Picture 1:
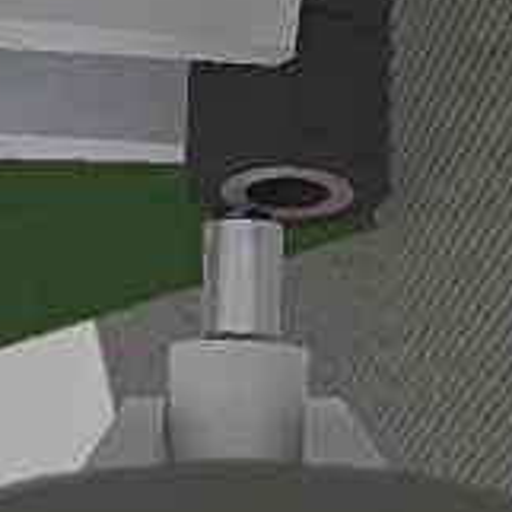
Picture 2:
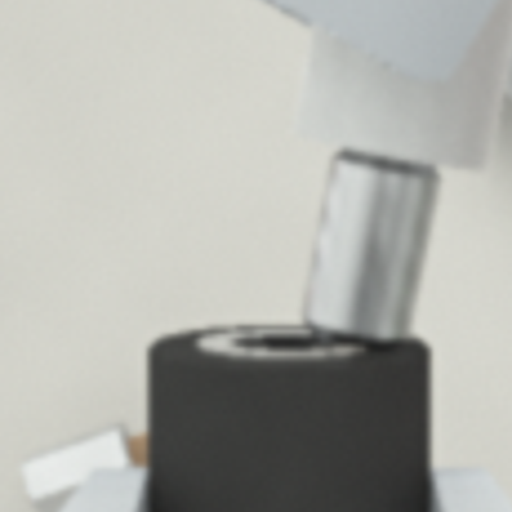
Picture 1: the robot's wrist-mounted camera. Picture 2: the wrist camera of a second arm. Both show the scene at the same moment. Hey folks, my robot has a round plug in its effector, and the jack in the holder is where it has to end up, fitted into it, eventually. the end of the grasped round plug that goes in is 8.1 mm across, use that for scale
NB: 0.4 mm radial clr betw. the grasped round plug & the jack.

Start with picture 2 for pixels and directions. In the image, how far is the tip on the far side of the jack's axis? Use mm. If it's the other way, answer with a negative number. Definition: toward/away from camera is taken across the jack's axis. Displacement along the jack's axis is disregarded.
-4.2
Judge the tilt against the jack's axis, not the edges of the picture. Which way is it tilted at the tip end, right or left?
left
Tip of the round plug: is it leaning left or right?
Left.
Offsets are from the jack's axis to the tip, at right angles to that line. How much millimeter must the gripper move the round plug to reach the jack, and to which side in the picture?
4.6 mm to the left
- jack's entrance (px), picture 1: (287, 193)
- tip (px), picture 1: (244, 214)
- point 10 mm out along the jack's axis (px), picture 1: (285, 286)
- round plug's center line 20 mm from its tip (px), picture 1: (237, 405)
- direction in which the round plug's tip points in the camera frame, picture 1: [0.04, -0.99, 0.10]
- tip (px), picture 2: (352, 342)
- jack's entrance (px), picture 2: (289, 343)
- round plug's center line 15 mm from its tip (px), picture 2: (392, 136)
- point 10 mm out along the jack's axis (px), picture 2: (289, 207)
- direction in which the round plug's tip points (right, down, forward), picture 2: [-0.19, 0.96, 0.19]
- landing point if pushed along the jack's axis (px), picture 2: (352, 351)
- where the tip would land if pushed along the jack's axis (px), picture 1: (245, 208)
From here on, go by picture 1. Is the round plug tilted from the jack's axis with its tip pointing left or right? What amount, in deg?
right, 1°
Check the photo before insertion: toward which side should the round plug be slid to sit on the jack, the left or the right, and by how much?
The right, 4.3 mm
